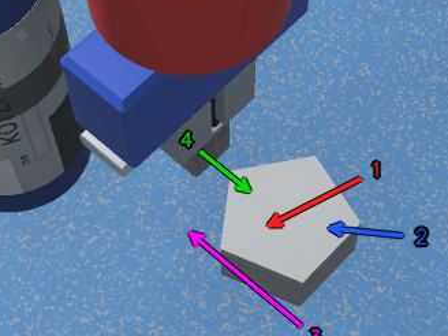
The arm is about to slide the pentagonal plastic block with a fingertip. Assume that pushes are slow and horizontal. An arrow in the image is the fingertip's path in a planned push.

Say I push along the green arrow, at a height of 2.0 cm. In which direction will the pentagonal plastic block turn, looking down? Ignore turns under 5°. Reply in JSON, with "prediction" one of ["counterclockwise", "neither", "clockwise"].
{"prediction": "neither"}
